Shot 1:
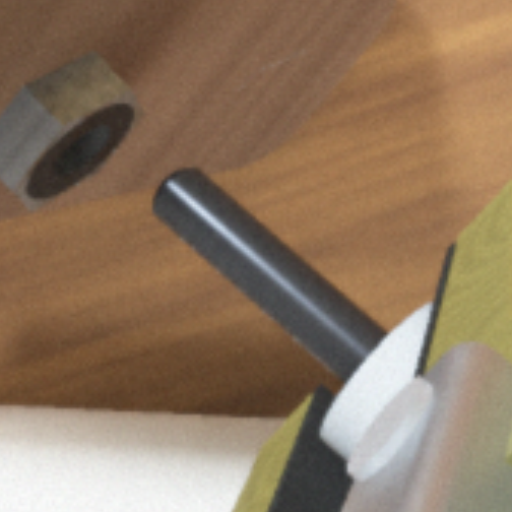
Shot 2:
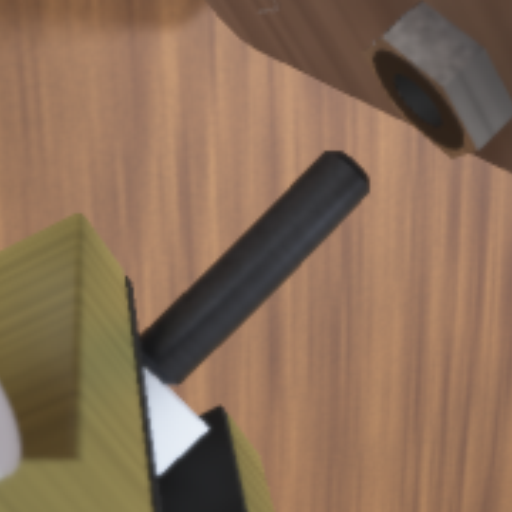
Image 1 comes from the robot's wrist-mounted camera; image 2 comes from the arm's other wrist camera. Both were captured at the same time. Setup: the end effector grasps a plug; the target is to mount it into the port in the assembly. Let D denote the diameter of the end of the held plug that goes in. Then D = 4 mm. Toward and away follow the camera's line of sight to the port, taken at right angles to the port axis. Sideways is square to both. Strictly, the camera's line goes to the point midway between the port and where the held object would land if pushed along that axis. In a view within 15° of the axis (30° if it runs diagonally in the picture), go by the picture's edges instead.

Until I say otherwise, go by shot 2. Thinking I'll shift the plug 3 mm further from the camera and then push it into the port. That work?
No. That move goes the wrong way. Swing the plug's tail end 5.6° toward the top of the picture, pivoting on its tip. Move the plug 3 mm nearer to the camera. Then guide it straight in.
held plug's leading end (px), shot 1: [169, 185]
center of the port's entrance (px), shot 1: [81, 151]
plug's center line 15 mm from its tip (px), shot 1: [344, 338]
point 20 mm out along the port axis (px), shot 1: [302, 377]
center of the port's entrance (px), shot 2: [418, 100]
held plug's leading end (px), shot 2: [353, 165]
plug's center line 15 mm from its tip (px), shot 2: [184, 336]
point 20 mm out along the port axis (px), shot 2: [169, 311]
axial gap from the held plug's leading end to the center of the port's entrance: 5 mm
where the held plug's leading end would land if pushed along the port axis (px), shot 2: [412, 111]
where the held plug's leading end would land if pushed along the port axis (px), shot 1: [113, 129]
